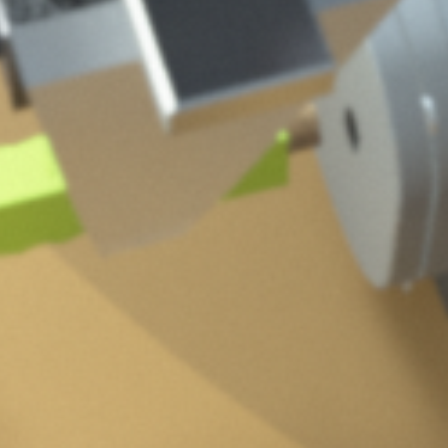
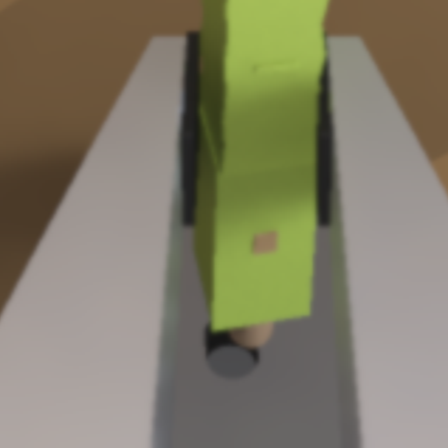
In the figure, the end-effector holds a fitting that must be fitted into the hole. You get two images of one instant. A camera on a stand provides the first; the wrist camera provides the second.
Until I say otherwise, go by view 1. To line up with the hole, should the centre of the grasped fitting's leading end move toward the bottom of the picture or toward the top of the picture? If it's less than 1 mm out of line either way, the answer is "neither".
down

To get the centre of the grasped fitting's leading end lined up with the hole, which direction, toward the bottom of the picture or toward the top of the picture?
down

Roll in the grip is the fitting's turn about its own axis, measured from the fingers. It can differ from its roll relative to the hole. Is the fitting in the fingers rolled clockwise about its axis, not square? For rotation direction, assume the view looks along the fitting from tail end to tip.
no

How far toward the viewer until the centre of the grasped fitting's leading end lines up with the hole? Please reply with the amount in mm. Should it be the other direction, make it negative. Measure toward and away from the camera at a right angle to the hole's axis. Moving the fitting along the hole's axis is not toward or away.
-0.3

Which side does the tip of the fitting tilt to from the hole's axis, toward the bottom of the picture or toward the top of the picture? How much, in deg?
down, 1°

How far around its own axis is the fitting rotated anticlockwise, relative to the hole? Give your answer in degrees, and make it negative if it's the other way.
7

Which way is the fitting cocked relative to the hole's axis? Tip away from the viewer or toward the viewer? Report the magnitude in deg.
toward, 1°

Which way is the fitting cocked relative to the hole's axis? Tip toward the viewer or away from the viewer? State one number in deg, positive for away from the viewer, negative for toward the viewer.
-1

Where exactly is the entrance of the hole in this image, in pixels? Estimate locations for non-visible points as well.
(352, 129)

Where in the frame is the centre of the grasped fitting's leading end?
(316, 124)

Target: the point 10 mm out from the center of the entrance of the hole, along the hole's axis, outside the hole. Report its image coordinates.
(285, 147)

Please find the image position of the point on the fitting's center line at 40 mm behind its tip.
(43, 192)

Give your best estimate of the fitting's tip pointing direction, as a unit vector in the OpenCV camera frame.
[0.96, -0.24, 0.15]

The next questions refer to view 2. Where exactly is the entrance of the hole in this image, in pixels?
(231, 345)

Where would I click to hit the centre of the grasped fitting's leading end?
(247, 319)

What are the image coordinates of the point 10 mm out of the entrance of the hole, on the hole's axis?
(231, 276)

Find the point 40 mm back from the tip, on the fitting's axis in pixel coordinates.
(260, 11)

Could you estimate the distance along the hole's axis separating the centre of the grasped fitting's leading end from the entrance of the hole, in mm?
4.9 mm

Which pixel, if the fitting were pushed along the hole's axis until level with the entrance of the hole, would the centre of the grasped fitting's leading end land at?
(247, 353)

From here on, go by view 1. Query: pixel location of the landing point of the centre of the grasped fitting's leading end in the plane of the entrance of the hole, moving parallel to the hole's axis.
(348, 115)

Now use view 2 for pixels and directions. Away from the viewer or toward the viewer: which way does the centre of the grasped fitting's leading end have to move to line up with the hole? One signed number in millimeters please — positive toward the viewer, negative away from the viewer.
-1.1

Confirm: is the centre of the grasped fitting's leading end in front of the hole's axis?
yes
